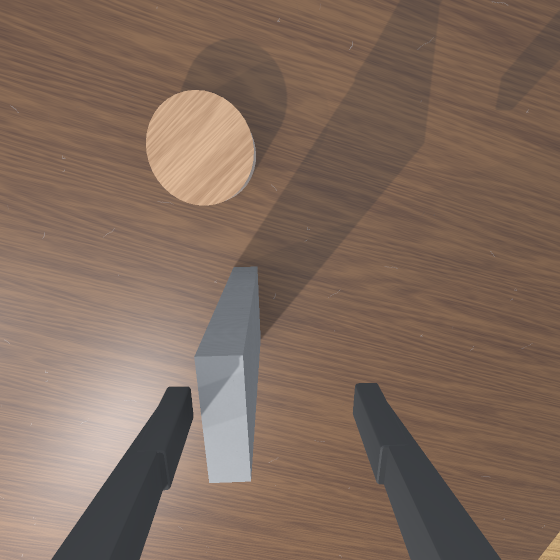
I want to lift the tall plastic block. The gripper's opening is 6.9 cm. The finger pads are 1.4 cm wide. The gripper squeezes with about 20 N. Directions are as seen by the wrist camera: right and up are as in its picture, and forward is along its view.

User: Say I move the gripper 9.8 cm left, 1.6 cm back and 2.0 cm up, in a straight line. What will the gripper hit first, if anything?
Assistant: The tall plastic block
